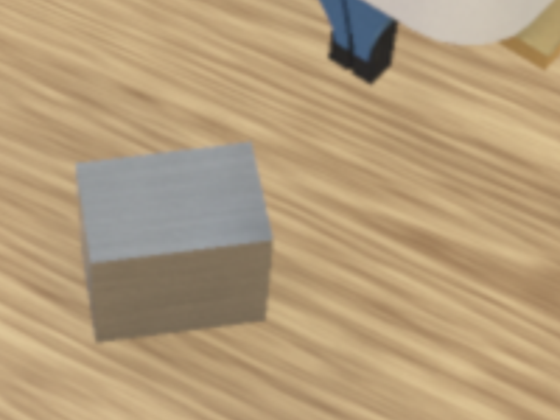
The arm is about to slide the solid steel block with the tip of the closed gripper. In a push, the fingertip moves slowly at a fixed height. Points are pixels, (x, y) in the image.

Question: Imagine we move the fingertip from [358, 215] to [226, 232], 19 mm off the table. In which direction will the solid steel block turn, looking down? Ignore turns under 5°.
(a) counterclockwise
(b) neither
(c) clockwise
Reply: b
